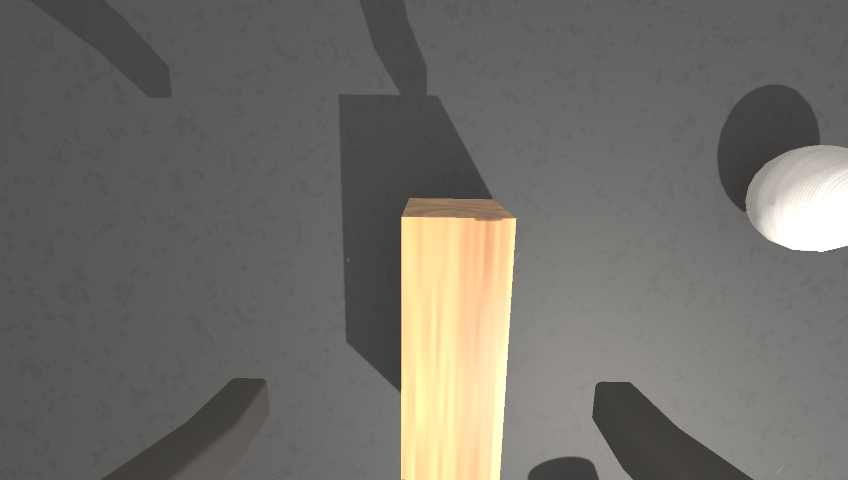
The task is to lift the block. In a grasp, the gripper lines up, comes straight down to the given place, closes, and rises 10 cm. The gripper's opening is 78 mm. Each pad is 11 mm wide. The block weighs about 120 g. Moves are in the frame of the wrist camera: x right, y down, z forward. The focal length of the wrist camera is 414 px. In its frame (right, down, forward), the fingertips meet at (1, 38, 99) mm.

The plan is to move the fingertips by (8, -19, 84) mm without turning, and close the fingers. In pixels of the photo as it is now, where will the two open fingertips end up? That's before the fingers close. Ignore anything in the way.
(356, 283) and (532, 284)

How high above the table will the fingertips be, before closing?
12 mm

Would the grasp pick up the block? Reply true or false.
true

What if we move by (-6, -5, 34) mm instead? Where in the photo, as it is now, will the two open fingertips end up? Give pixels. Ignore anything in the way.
(290, 342) and (532, 344)

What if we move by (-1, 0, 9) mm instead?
(278, 385) and (575, 388)
